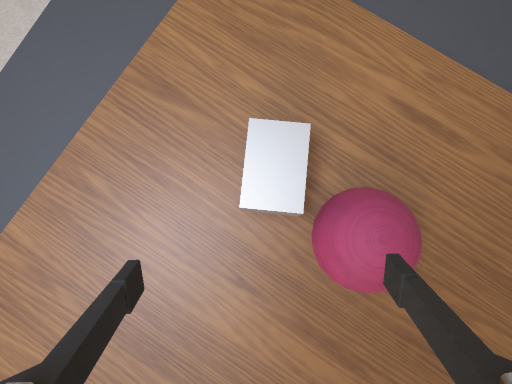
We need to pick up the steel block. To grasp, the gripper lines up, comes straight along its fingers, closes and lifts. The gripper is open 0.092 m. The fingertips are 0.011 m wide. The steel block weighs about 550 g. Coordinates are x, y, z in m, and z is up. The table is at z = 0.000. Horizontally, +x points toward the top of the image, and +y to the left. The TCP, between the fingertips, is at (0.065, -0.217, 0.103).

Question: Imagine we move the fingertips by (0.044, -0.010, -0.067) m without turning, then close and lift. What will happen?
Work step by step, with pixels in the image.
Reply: Open fingertips: (204, 186) and (355, 181)
Their height above the table: 0.036 m
Way in: clear.
Between the pads: nothing. They close 0.004 m short of it.
Answer: The fingers miss it, and close on air.
